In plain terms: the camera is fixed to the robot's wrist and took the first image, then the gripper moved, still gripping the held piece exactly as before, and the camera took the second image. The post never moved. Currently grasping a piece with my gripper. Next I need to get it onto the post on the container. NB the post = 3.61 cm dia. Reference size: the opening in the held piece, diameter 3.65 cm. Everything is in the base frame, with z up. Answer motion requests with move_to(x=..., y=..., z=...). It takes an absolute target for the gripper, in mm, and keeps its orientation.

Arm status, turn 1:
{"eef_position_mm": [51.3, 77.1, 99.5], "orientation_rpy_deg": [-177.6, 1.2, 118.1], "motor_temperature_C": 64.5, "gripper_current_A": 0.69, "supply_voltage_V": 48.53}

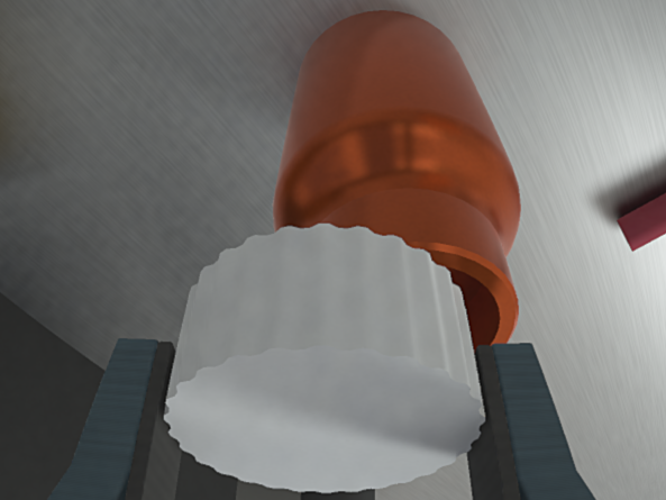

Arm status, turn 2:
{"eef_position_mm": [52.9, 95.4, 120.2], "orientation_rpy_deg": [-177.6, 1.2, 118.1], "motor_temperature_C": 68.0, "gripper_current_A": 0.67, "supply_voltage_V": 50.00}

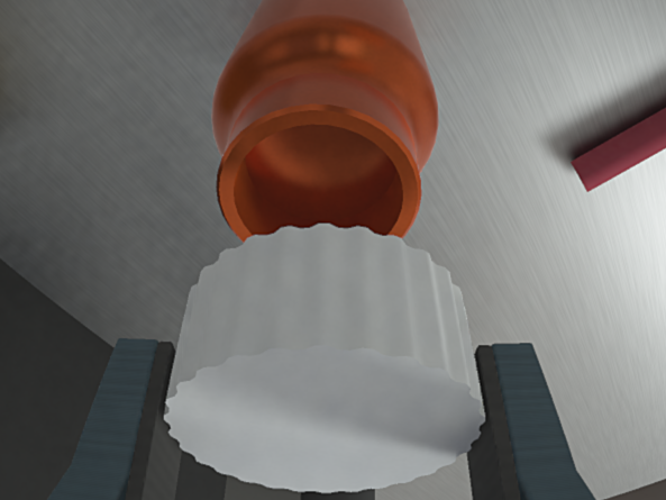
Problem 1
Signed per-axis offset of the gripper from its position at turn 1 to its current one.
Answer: [1.6, 18.3, 20.7]
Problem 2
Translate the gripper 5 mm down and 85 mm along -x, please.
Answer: move_to(x=-32.1, y=95.4, z=115.2)
